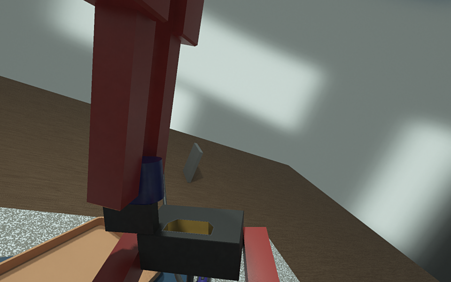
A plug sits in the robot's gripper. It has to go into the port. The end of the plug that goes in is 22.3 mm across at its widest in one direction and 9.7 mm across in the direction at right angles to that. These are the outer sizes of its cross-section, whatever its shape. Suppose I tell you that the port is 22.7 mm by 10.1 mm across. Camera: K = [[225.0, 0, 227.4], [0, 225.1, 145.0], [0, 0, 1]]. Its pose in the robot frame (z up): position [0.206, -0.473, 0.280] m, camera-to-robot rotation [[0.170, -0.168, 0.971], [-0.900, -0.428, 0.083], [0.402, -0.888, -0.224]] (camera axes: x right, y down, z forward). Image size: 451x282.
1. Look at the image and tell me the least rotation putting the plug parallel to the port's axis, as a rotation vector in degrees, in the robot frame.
[1, -2, 1]
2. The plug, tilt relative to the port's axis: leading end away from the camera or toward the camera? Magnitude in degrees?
Toward, 3 degrees
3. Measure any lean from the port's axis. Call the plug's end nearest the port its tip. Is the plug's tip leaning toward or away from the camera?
It's leaning toward the camera.
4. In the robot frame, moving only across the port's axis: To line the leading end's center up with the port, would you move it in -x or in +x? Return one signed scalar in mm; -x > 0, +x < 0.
-8
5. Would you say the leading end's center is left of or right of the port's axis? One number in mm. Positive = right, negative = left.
-24
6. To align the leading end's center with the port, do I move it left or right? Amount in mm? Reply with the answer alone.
Right, 24 mm
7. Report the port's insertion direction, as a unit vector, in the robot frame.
[0.06, -0.39, -0.92]
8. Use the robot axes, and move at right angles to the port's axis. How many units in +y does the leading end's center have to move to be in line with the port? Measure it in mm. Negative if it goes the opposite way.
-21
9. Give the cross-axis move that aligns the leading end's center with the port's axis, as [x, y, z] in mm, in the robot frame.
[8.4, -21.1, 9.4]
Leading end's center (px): (135, 227)
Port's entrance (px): (189, 226)
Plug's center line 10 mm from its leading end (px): (133, 206)
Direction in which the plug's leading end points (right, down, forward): [0.00, 0.98, 0.18]
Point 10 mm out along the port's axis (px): (189, 207)
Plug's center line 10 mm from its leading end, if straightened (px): (133, 207)
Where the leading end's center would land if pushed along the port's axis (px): (135, 231)
